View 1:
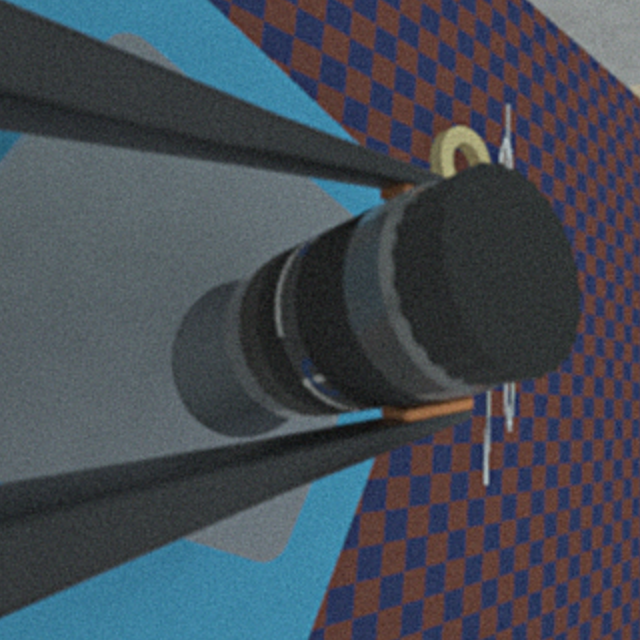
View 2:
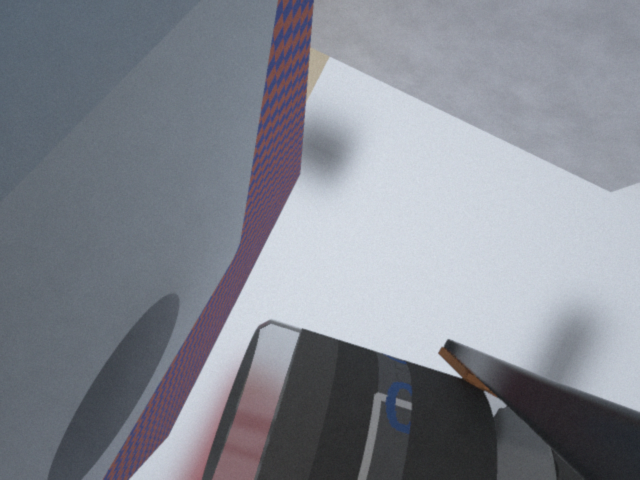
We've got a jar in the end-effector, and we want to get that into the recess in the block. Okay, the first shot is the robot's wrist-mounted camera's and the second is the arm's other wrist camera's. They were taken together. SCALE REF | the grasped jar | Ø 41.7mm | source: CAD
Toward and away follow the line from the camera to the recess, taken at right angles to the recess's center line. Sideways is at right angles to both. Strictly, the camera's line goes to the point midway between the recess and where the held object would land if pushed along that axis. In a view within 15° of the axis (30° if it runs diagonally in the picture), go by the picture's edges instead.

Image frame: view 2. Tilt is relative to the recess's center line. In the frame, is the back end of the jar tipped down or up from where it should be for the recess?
up

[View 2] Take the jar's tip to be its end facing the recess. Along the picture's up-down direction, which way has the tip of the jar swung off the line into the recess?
Downward

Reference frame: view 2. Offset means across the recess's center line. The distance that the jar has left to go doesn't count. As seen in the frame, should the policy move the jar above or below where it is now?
Below

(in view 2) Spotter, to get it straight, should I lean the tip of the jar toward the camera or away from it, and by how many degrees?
Toward the camera, 4°
